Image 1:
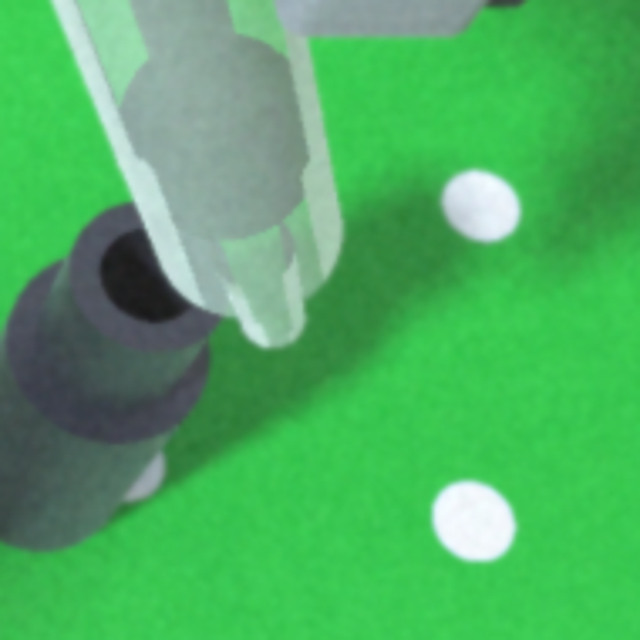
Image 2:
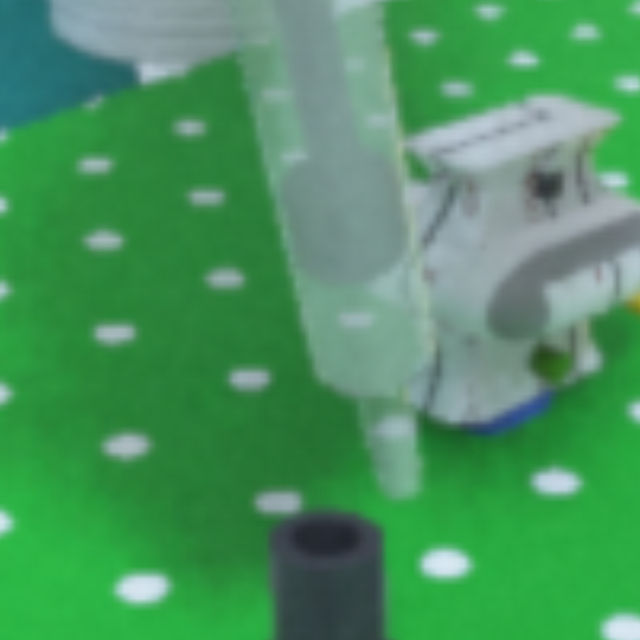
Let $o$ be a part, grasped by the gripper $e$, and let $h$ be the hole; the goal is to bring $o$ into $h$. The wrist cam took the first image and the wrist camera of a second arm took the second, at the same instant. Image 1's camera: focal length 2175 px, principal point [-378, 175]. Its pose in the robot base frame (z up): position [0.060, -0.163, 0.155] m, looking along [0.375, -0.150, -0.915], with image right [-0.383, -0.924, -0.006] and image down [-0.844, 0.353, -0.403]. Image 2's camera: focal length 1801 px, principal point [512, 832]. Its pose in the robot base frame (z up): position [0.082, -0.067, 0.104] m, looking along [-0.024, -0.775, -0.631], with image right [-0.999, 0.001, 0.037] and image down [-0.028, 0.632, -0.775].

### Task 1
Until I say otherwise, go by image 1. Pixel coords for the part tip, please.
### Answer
[273, 318]
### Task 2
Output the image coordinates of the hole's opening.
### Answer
[150, 275]
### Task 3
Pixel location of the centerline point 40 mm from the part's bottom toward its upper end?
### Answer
[198, 68]
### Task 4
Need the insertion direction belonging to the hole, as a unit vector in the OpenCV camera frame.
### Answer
[0.01, 0.40, 0.92]
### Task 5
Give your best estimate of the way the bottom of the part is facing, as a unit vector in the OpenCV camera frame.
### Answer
[0.35, 0.37, 0.86]
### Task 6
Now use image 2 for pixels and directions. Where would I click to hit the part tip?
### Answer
[400, 482]
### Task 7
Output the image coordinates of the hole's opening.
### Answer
[326, 538]
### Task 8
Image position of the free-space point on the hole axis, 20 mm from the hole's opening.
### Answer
[319, 336]
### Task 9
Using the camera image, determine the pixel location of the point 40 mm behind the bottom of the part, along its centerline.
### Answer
[326, 119]
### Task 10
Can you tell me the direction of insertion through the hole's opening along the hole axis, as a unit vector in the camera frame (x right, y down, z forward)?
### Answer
[-0.04, 0.77, 0.63]
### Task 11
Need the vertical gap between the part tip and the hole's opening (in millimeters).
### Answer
3.6 mm
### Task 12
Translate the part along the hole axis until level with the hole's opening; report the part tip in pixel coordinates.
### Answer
[400, 516]
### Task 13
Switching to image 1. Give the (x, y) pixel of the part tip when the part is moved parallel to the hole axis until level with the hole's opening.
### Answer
[258, 337]
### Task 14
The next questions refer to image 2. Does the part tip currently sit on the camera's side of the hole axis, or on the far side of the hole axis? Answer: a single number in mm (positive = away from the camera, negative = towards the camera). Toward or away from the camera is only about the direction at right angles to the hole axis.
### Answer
4.1
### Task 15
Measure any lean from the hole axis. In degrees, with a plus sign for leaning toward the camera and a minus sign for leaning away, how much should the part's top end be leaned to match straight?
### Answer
-18°
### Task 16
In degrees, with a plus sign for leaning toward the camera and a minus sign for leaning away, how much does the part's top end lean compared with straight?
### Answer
+18°
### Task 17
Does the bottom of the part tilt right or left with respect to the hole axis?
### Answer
right
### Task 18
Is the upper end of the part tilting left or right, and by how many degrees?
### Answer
Left, 8 degrees
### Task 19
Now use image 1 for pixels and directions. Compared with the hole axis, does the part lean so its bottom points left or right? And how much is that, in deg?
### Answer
right, 20°
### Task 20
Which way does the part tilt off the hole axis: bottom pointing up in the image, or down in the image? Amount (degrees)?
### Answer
up, 1°
